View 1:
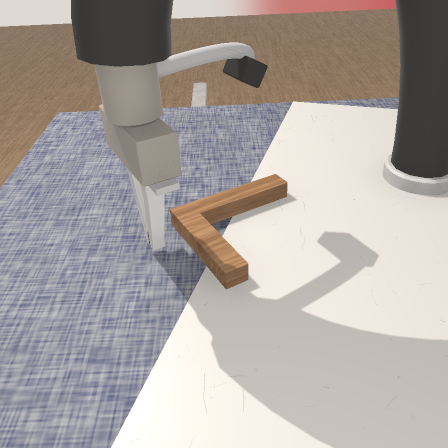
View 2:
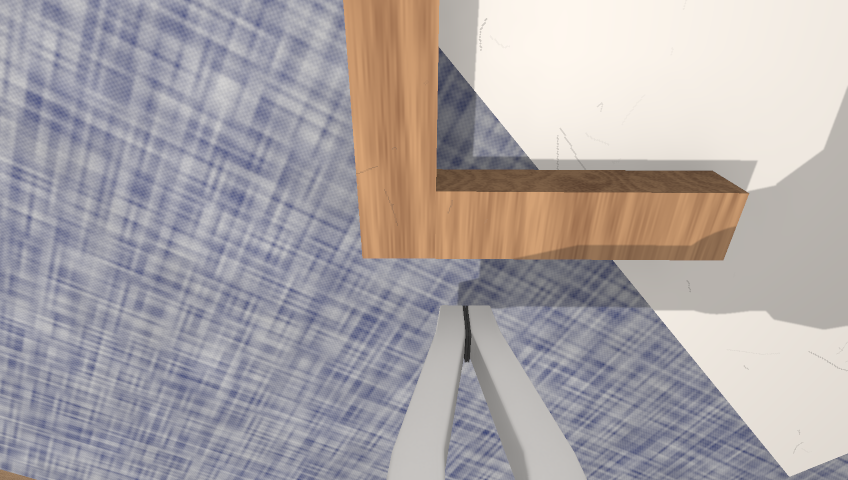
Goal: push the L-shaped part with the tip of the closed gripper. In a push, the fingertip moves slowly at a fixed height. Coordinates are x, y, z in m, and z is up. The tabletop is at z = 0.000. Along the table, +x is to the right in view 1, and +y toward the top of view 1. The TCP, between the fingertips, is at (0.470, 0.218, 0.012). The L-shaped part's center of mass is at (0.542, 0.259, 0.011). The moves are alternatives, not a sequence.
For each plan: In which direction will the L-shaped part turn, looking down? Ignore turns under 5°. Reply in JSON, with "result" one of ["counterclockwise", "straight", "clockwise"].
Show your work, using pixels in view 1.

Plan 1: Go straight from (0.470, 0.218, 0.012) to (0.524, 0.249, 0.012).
Center of mass: (223, 219)
Path: (155, 243) to (207, 224)
The line of the push goes through the center of mass.
That leaves almost no lever to turn it.
Answer: {"result": "straight"}

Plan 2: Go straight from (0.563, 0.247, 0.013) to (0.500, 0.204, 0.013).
Center of mass: (223, 219)
Path: (242, 223) to (183, 250)
Looking along the push, its line passes 0.022 m left of the center of mass.
Pushing on the left turns it clockwise.
Answer: {"result": "clockwise"}

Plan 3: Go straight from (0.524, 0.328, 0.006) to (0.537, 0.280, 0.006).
Center of mass: (223, 219)
Path: (209, 191) to (220, 212)
Looking along the push, its line passes 0.001 m left of the center of mass.
That leaves almost no lever to turn it.
Answer: {"result": "straight"}

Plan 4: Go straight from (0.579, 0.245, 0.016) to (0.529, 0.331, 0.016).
Center of mass: (223, 219)
Path: (257, 222) to (213, 183)
Looking along the push, its line passes 0.025 m right of the center of mass.
Pushing on the right turns it counterclockwise.
Answer: {"result": "counterclockwise"}

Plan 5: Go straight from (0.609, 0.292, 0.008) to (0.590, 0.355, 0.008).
Center of mass: (223, 219)
Path: (280, 204) to (260, 178)
Looking along the push, its line passes 0.074 m right of the center of mass.
Pushing on the right turns it counterclockwise.
Answer: {"result": "counterclockwise"}
